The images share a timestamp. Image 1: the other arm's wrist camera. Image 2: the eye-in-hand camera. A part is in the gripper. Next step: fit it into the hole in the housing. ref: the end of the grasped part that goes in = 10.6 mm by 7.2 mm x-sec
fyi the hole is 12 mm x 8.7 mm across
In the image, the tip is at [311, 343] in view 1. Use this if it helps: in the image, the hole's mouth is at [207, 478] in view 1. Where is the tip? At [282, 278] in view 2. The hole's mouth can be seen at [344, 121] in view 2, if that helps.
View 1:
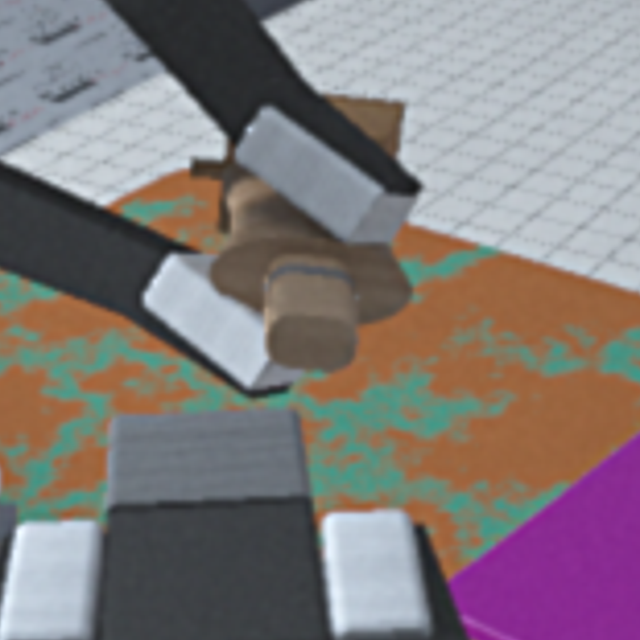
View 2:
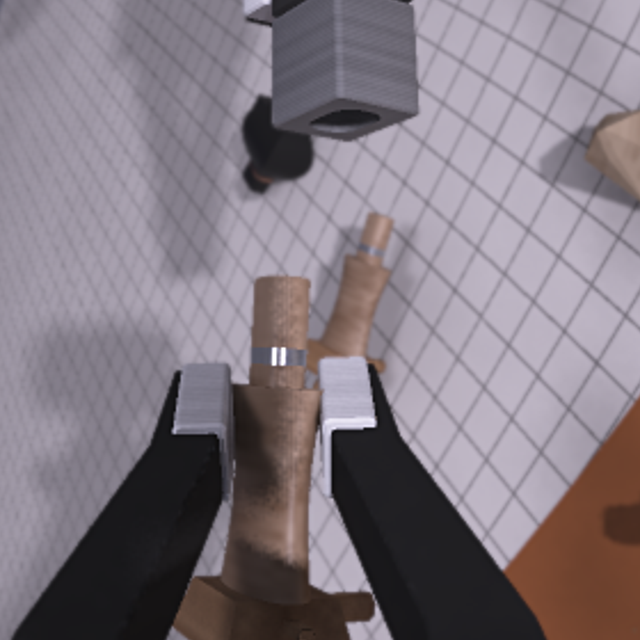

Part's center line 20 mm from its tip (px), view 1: [310, 273]
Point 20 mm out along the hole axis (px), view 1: [203, 392]
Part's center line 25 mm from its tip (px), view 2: [273, 435]
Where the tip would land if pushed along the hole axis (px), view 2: [281, 136]
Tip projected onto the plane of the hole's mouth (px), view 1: [328, 440]

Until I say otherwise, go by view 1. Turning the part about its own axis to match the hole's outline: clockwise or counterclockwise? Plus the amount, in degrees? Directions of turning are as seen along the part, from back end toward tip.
8° clockwise

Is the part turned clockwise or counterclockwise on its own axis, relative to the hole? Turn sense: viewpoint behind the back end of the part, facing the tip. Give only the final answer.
Counterclockwise

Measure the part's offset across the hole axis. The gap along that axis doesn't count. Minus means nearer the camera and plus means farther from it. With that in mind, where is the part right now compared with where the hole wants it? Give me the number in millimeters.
-2.8 mm

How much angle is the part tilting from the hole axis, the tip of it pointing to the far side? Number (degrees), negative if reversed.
0

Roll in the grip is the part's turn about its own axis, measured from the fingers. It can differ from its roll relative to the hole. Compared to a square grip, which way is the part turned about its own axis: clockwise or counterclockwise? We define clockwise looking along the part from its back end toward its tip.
Clockwise

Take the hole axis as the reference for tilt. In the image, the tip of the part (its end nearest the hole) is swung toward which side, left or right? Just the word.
left

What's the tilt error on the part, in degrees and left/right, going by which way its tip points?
4° left

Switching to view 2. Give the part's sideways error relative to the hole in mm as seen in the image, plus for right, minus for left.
-10.0 mm

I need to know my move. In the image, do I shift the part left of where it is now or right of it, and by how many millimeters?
Right of it, 10.0 mm
